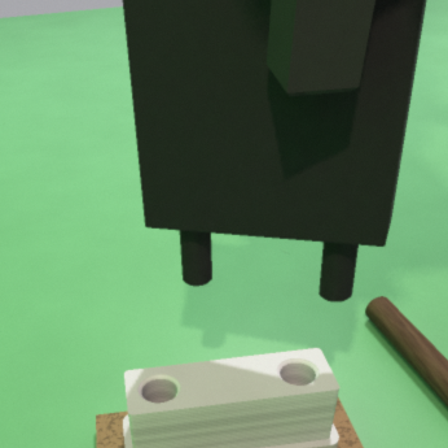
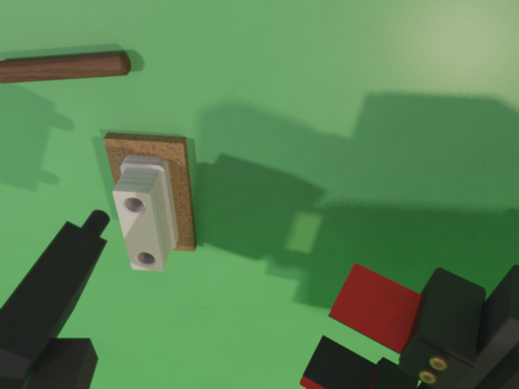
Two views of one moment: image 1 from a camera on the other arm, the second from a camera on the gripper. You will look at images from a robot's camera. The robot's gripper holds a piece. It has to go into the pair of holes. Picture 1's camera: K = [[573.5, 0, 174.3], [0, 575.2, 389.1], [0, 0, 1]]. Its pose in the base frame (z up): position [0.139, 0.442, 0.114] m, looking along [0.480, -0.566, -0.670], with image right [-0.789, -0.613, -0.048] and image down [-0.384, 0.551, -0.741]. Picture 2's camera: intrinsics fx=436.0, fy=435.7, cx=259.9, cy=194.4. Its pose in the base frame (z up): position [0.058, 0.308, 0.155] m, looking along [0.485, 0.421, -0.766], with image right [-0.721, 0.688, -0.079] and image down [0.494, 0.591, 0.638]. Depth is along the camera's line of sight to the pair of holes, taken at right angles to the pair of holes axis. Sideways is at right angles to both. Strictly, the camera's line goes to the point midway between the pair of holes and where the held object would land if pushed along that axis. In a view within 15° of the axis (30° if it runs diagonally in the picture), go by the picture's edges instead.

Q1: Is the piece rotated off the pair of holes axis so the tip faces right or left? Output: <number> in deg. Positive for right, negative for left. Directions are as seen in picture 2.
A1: +5

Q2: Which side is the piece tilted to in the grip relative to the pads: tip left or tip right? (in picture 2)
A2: right
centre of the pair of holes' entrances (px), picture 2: [140, 234]
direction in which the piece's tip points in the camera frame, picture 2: [0.18, -0.63, 0.75]
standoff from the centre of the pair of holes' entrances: 14.4 mm

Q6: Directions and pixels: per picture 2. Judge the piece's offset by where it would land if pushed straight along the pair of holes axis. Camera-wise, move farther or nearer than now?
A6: Farther
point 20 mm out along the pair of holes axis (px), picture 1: [230, 304]
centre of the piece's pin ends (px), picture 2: [91, 239]

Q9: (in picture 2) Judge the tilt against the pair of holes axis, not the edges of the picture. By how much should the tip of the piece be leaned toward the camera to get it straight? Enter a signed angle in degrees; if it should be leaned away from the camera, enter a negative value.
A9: -3°

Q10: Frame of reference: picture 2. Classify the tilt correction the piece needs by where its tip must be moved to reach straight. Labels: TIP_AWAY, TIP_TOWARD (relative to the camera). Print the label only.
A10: TIP_AWAY
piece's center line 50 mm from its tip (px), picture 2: [11, 359]

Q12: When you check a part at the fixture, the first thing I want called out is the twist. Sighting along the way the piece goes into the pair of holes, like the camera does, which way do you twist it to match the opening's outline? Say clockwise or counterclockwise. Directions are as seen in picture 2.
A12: counterclockwise

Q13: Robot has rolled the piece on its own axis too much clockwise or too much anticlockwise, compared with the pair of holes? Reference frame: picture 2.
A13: clockwise

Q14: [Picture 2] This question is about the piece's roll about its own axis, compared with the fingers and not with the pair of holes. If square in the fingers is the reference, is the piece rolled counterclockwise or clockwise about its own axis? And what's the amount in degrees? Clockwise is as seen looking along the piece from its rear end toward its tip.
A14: clockwise, 28°
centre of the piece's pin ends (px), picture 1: [263, 287]
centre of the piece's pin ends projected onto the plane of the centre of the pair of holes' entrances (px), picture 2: [104, 214]
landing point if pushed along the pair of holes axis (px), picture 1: [260, 339]
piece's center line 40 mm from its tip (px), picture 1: [269, 89]
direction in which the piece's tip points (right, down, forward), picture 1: [0.07, 0.80, 0.59]
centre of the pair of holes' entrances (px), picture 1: [229, 379]

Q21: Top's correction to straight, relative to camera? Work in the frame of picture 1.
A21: 6° toward the camera.

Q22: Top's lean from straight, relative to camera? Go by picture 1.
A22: 6° away from the camera.
